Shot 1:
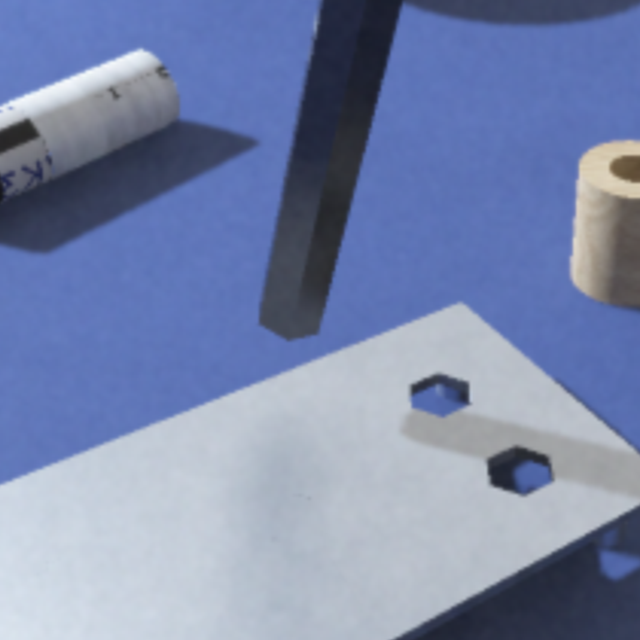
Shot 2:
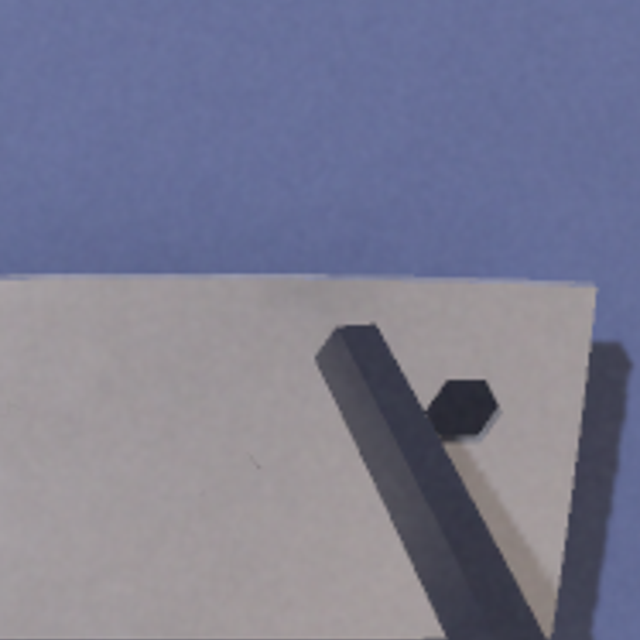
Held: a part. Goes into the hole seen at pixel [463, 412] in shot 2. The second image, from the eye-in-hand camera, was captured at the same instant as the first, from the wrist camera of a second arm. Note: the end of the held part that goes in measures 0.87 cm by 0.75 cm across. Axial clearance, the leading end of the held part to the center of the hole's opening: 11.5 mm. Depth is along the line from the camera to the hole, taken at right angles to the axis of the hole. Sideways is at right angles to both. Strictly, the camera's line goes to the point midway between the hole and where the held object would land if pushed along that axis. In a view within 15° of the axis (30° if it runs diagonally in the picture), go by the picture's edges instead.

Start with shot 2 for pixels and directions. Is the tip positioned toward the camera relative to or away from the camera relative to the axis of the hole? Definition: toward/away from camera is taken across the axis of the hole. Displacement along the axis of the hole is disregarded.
toward
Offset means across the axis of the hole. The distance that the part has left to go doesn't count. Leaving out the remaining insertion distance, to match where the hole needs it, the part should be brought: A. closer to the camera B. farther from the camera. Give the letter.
B
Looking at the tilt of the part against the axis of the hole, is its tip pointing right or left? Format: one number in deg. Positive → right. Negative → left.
-5
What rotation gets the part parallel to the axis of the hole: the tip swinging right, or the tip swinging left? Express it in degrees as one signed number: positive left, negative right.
-5
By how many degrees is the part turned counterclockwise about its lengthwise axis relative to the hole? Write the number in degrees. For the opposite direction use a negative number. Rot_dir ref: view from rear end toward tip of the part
0
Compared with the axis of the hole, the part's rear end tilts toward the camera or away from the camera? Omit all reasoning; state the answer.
away
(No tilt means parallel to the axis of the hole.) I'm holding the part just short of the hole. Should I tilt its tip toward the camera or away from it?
Away from the camera.
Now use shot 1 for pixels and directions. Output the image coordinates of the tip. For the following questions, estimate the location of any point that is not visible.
(288, 320)
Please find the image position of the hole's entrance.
(440, 394)
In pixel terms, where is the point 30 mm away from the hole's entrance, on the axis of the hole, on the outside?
(436, 195)
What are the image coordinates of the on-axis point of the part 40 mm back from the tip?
(353, 30)
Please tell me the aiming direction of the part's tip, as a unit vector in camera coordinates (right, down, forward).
[-0.32, 0.62, 0.71]
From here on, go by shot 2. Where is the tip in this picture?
(351, 352)
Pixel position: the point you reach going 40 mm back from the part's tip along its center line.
(479, 604)
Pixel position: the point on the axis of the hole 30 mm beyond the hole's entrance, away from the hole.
(516, 528)
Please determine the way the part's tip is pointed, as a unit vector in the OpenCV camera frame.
[-0.19, -0.67, 0.72]
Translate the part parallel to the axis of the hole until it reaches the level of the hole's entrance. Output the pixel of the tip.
(340, 317)
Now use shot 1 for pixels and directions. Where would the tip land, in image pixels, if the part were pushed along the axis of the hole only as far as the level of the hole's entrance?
(298, 390)
